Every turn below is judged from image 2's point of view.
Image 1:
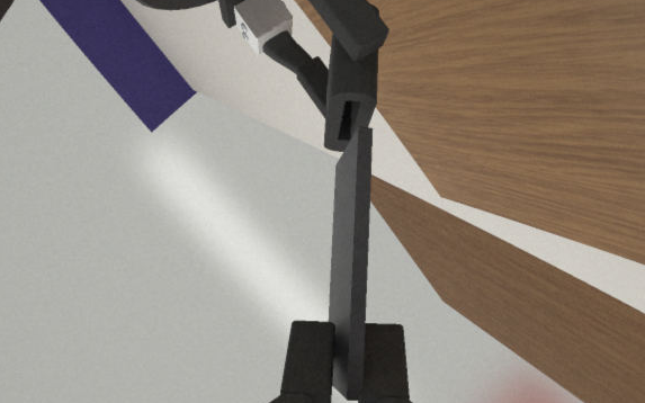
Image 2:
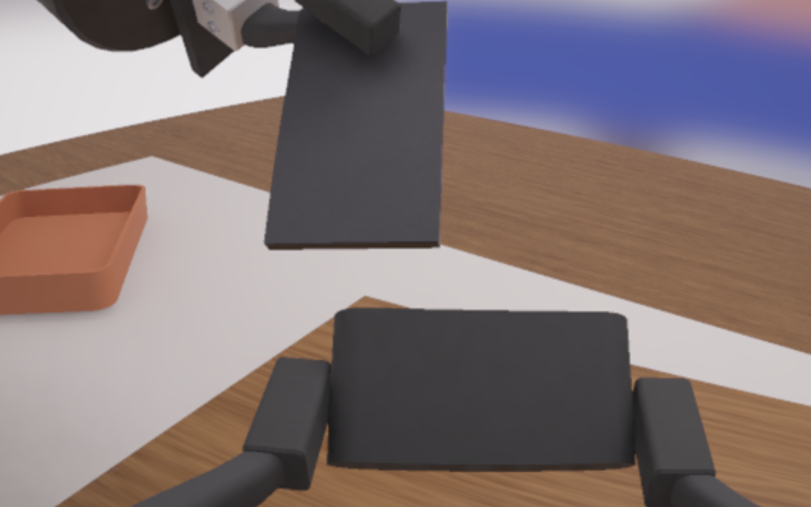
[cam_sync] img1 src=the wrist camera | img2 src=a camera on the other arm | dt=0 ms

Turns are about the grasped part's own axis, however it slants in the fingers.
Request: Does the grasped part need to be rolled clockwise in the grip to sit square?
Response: Yes
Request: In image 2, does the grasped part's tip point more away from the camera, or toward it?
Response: Toward
